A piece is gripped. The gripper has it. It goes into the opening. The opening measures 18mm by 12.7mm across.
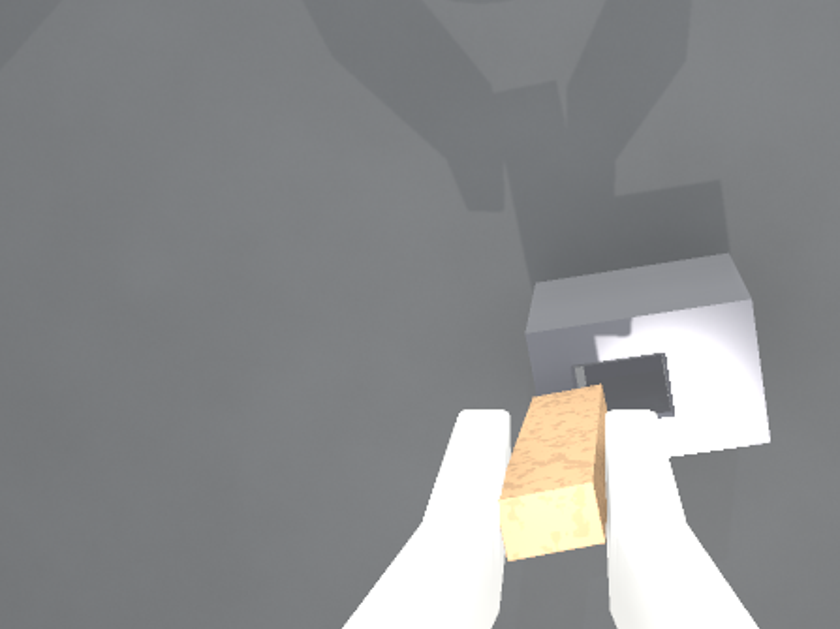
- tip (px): (571, 412)
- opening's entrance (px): (623, 391)
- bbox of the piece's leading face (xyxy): [532, 383, 610, 440]
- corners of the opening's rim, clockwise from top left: (574, 369), (662, 355), (671, 413), (584, 425)
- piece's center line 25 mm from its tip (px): (564, 448)
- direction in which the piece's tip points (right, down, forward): [0.04, -0.07, 1.00]
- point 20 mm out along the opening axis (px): (626, 434)
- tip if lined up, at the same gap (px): (623, 393)
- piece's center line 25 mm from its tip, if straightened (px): (568, 470)
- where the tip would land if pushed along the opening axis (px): (571, 410)
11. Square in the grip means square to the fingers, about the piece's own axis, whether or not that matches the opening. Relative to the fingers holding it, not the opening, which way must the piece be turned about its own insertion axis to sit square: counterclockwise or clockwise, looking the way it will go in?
Clockwise
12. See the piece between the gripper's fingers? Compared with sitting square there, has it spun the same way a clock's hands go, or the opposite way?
It has spun the opposite way to a clock's hands, by 12°.
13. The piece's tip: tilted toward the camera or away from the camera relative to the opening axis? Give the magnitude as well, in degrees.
away, 10°
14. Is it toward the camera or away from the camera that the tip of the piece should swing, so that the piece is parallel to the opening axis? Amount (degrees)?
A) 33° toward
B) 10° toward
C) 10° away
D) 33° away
B
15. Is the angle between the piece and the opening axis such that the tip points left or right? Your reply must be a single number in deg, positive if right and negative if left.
1
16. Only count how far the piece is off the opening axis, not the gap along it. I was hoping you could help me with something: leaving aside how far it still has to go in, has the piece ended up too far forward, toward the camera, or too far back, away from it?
back
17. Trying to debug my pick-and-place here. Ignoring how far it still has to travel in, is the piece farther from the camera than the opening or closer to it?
Farther
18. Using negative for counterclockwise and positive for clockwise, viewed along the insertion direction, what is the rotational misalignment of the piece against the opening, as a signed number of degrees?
-3°
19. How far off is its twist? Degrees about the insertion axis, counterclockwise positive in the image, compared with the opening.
+3
